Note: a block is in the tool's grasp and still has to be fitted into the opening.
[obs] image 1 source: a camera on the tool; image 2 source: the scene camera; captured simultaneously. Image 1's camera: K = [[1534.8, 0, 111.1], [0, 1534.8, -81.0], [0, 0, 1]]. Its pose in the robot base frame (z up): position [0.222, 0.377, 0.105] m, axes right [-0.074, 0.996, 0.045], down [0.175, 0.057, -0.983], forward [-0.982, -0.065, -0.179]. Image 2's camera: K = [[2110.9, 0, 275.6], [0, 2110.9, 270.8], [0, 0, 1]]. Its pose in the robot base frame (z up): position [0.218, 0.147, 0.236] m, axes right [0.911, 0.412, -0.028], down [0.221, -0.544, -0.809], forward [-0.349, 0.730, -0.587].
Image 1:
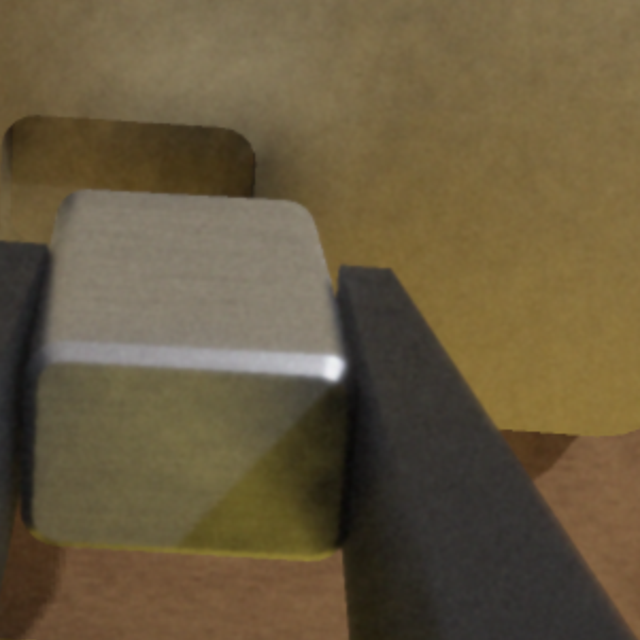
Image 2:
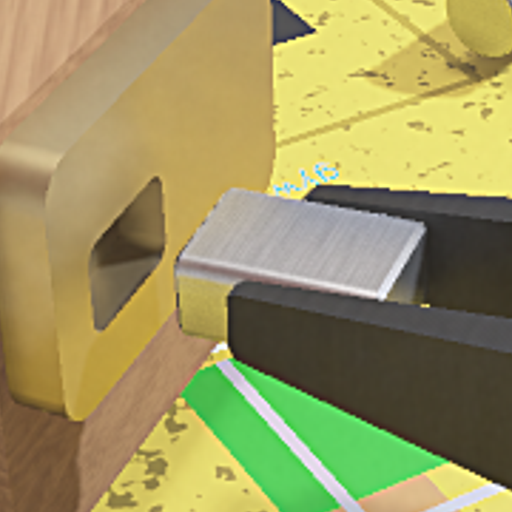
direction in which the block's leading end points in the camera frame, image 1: [0.03, -0.16, 0.99]
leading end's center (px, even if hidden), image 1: (182, 272)
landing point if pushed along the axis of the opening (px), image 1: (185, 230)
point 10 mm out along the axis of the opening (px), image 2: (188, 268)
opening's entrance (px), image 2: (128, 253)
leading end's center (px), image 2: (203, 259)
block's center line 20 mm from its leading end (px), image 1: (185, 375)
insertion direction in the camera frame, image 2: [-0.91, -0.22, 0.35]

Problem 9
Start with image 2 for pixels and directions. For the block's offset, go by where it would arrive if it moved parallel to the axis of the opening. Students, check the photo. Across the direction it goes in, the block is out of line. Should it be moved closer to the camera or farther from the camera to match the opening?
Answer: Closer

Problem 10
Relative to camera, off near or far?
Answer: Far

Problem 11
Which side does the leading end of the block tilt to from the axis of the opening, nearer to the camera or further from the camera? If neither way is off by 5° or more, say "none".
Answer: none

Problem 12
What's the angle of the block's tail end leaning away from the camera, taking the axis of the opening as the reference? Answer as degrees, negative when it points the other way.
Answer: +1.1
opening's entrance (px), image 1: (125, 204)
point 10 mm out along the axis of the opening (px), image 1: (117, 245)
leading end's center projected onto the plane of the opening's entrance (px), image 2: (146, 245)
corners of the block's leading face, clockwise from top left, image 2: (227, 188), (232, 257), (179, 332), (172, 261)
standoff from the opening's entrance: 9.7 mm
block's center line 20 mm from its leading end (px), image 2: (327, 283)

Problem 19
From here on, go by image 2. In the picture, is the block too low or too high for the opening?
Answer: It's too high in the picture.

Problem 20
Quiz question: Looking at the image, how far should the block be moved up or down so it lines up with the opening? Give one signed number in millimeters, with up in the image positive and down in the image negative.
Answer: -1.9 mm
